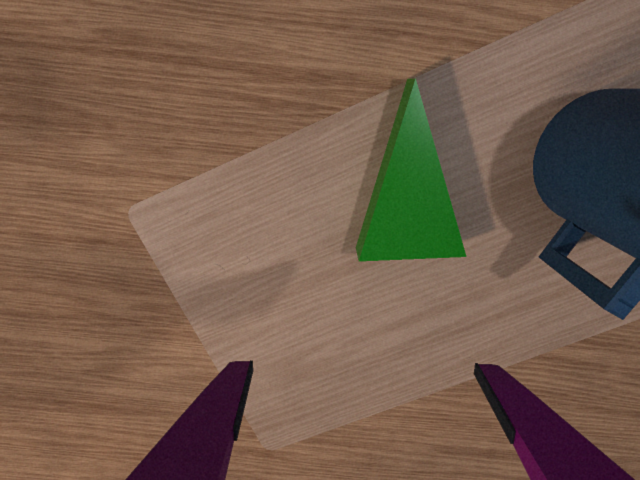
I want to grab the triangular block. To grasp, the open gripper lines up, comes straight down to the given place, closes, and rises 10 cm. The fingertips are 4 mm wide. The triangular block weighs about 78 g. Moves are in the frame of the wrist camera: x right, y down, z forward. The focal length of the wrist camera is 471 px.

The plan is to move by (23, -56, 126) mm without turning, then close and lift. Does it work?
No

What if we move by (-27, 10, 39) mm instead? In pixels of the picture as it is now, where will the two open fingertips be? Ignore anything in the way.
(199, 364) and (373, 366)

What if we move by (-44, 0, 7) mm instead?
(122, 359) and (333, 362)

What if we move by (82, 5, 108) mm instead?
(433, 320) and (560, 322)

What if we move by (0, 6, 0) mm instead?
(253, 385) and (474, 388)
